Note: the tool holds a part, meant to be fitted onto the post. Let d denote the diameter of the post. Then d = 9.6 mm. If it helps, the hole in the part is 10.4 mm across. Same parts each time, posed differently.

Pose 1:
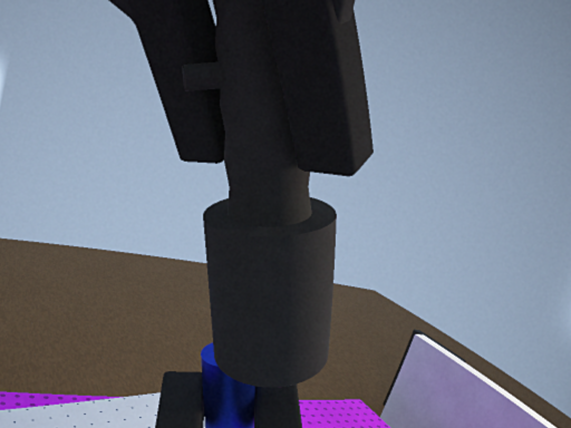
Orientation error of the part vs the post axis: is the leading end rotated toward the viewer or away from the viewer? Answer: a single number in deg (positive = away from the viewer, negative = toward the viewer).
+5
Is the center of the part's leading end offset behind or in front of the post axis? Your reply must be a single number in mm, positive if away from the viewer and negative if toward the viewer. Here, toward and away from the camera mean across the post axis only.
-4.0
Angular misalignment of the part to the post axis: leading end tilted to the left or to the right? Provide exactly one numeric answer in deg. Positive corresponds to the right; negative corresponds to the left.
+1
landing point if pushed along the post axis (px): (270,364)
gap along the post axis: 2.4 mm

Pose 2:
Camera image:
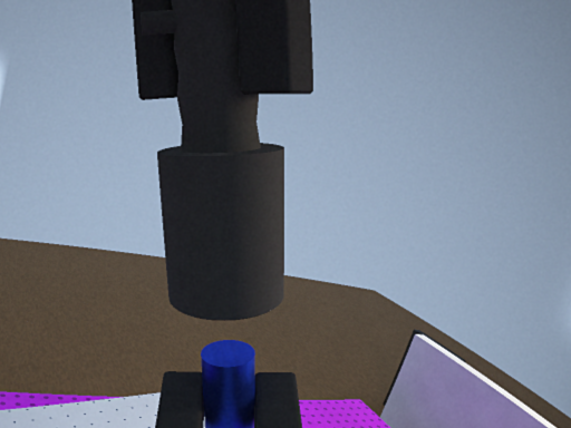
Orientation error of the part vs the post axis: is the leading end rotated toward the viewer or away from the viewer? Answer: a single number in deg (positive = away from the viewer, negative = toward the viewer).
0
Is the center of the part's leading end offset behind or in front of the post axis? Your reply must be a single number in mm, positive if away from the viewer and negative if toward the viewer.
0.0
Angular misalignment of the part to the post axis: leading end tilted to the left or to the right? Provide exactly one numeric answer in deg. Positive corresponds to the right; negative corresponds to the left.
0
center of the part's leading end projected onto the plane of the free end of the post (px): (227,352)
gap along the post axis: 10.9 mm

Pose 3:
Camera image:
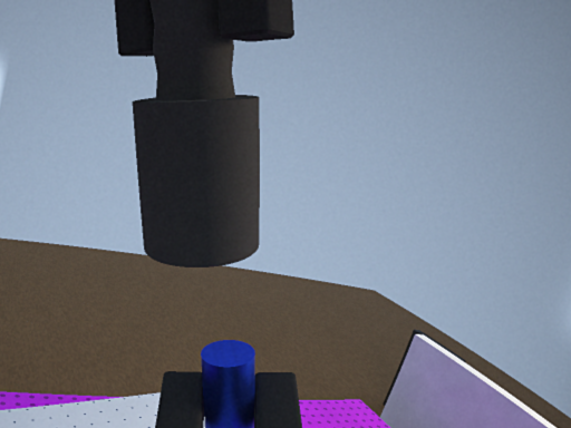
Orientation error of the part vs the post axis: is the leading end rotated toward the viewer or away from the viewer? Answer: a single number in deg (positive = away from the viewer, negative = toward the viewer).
+3
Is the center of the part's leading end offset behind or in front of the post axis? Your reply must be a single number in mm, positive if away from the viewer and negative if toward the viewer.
+3.1
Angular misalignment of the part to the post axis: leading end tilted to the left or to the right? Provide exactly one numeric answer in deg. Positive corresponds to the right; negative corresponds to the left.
-1
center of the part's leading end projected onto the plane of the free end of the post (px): (206,345)
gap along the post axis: 18.9 mm

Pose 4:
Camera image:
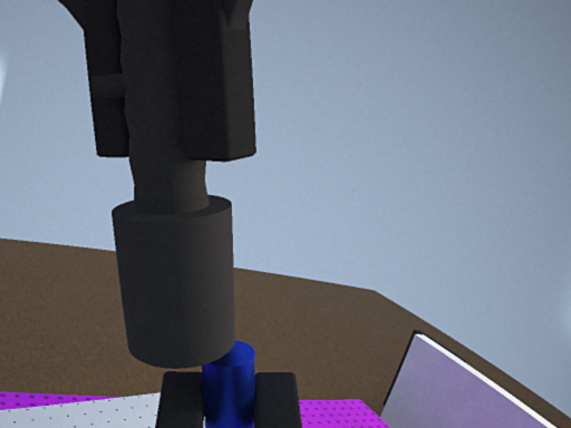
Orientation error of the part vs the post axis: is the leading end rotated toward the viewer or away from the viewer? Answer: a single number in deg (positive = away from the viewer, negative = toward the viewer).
0
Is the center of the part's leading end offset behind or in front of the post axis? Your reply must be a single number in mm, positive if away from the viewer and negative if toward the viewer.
+1.6
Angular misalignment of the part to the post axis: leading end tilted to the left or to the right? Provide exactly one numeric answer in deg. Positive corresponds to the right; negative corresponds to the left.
0
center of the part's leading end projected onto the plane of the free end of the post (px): (182,350)
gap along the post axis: 1.9 mm

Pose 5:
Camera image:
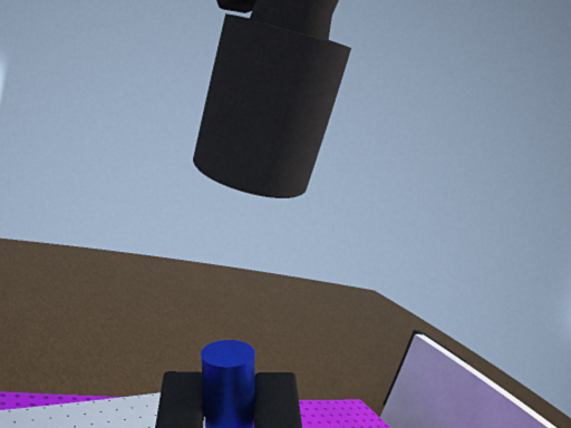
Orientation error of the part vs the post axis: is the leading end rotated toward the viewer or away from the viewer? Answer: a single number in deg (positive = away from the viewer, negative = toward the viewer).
+11
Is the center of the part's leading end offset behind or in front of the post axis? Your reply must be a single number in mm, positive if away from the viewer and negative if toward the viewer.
+5.4
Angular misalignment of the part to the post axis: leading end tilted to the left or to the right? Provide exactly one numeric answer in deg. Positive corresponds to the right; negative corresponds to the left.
-15
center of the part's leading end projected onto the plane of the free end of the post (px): (252,338)
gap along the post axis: 30.6 mm

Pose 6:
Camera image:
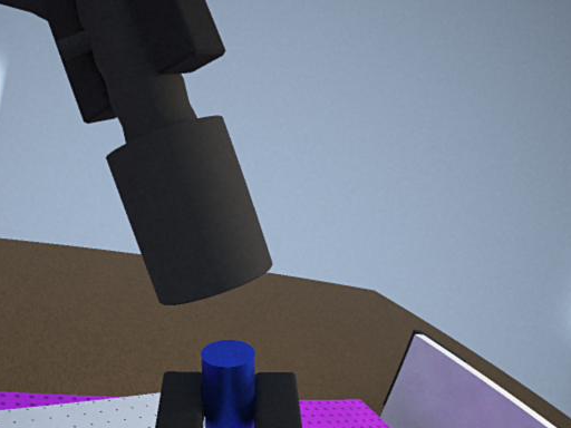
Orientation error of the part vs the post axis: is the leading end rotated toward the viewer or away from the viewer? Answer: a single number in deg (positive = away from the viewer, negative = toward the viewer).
-11
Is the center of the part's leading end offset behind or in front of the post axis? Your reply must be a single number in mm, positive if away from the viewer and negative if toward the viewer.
-2.4
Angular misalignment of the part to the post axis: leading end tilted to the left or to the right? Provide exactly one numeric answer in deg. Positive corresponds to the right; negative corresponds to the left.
+17
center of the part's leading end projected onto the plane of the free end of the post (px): (218,360)
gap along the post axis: 14.3 mm

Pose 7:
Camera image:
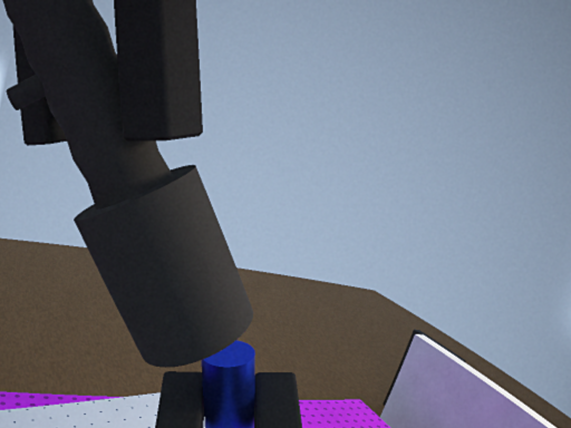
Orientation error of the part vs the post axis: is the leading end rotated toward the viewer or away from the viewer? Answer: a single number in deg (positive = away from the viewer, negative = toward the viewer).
-1
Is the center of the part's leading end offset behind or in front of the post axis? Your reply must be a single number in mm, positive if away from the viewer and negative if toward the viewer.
-5.8
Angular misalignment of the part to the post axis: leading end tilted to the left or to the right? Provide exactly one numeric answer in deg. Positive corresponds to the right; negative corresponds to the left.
+19
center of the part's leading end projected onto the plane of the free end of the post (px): (199,371)
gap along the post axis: 7.4 mm

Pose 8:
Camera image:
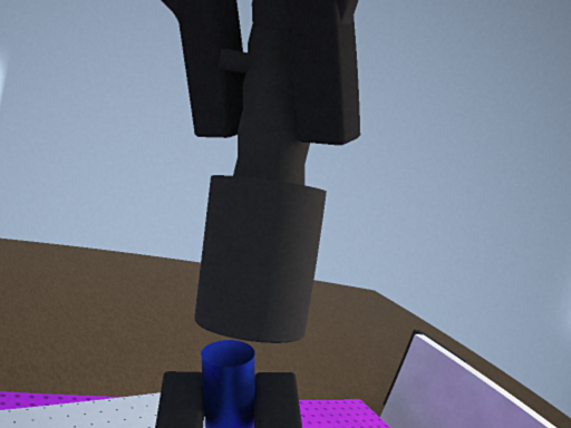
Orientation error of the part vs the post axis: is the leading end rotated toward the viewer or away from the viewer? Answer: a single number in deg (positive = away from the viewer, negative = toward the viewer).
-13
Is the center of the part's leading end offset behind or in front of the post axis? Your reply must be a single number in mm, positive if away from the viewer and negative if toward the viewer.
-0.2
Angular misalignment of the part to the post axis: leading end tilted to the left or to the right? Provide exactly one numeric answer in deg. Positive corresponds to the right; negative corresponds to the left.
-9
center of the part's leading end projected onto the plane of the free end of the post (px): (249,353)
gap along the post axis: 5.2 mm
